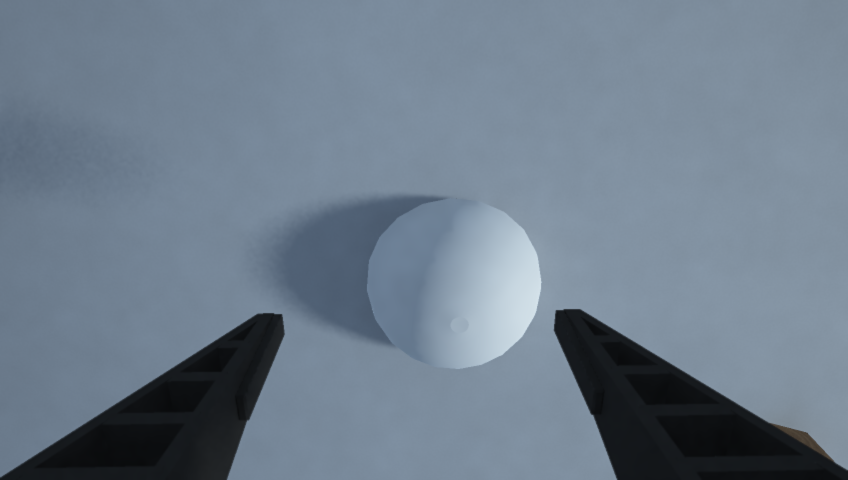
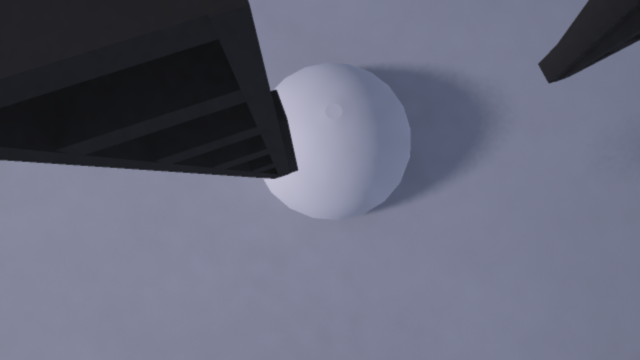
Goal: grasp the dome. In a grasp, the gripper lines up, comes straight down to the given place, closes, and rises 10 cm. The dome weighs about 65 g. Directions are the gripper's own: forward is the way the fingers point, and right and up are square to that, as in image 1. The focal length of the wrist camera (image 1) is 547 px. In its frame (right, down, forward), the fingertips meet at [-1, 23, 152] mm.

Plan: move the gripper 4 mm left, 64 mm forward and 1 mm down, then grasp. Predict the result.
A finger hits the dome on the way in.

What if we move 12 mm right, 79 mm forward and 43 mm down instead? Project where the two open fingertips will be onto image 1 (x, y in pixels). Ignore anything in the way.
[362, 316] and [532, 313]

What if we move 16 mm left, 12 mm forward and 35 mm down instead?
[254, 399] and [488, 395]

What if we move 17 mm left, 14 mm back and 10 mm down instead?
[211, 387] and [500, 383]

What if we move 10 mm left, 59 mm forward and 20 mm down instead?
[298, 290] and [490, 287]
